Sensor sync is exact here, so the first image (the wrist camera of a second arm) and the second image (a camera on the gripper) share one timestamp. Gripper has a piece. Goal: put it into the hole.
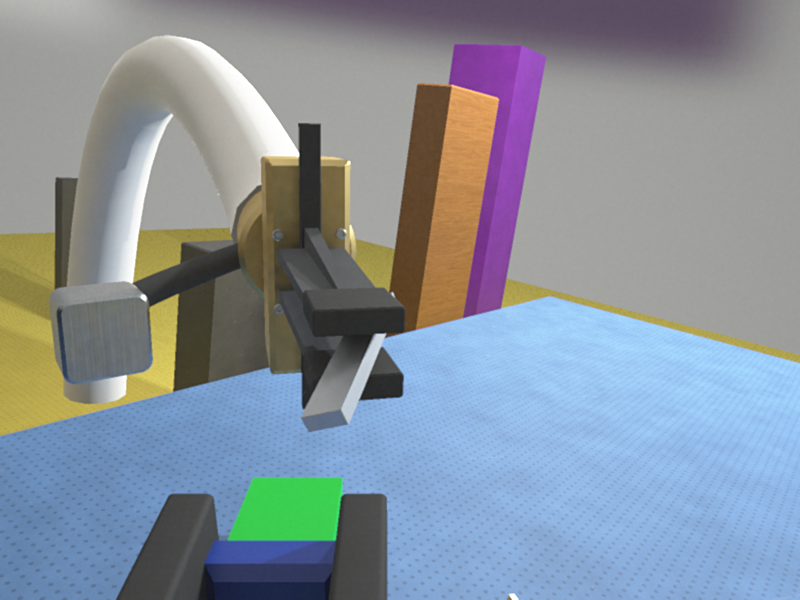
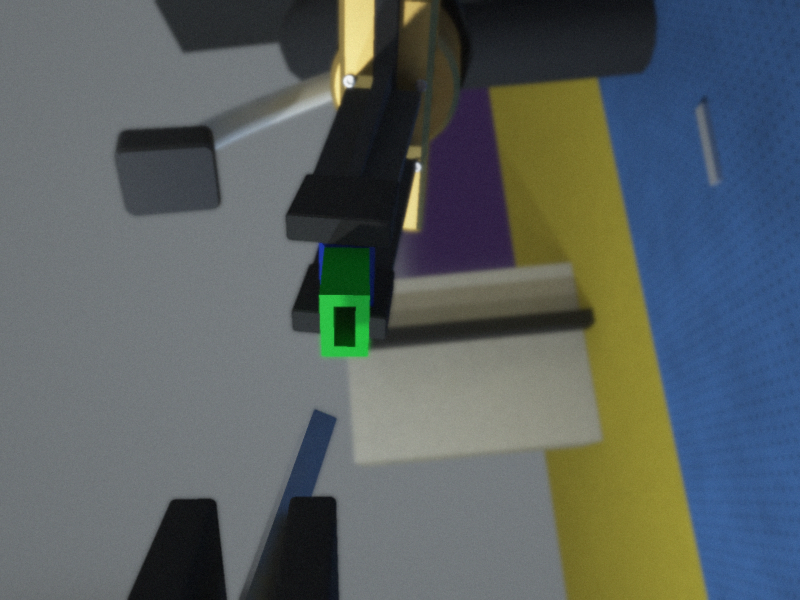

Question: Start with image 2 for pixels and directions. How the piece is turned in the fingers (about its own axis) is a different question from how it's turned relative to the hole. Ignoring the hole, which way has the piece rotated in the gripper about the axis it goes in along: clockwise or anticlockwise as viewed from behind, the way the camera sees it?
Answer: clockwise

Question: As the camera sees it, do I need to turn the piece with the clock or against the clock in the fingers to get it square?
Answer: against

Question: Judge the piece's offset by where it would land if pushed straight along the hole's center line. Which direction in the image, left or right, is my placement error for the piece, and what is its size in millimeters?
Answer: Left, 4.3 mm

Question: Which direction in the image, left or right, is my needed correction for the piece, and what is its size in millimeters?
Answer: Right, 4.3 mm

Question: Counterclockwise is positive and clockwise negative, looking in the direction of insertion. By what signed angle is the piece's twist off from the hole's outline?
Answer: -20°

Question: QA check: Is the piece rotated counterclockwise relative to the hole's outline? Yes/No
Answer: No

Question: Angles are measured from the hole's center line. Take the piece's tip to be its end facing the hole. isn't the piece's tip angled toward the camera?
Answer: yes

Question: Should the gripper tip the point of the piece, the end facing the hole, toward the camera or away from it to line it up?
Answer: Away from it

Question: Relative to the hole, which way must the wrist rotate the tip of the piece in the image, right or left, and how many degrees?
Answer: Left, 13 degrees

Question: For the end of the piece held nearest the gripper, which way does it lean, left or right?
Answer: left

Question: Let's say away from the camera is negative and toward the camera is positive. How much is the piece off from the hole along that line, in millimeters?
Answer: -2.6 mm

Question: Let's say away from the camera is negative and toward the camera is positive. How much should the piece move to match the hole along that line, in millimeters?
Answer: +2.6 mm

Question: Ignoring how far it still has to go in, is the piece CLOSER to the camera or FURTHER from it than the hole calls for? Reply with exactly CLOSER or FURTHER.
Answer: FURTHER
